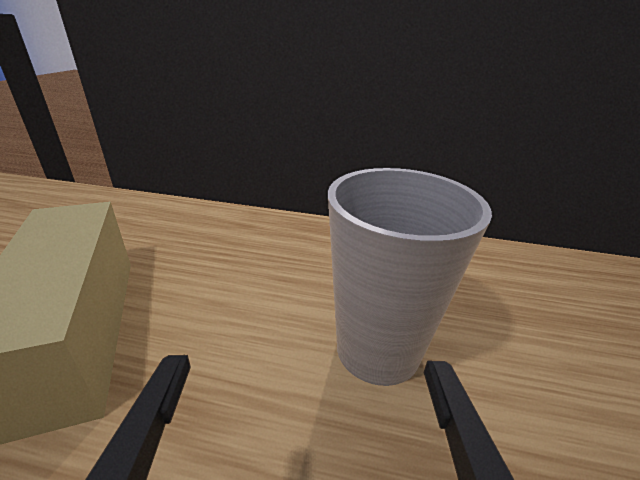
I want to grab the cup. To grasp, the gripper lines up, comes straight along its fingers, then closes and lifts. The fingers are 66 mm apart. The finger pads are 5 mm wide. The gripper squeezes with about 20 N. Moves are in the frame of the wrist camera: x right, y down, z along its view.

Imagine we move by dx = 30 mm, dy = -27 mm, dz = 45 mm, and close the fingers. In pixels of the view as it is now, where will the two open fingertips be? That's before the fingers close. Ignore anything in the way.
(304, 257) and (465, 261)

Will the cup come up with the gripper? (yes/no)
no
